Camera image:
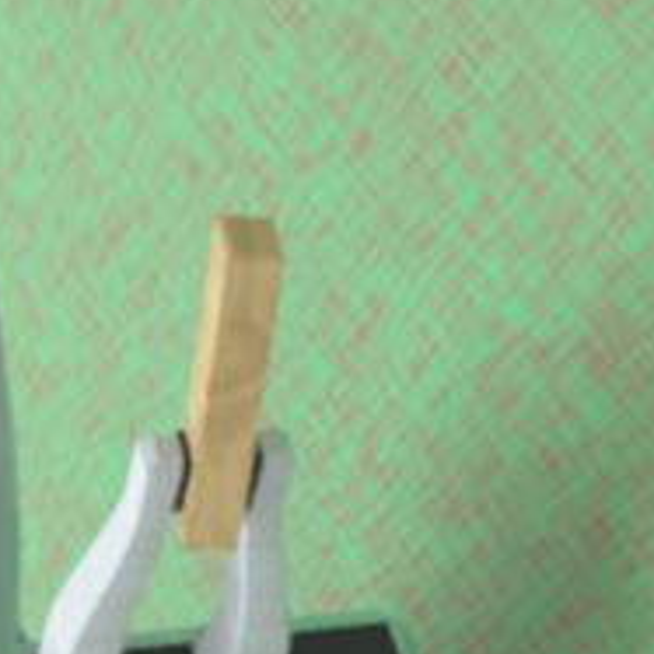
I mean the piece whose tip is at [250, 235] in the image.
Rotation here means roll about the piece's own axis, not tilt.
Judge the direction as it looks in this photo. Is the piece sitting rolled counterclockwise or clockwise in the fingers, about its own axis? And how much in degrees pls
Clockwise, 7.7°
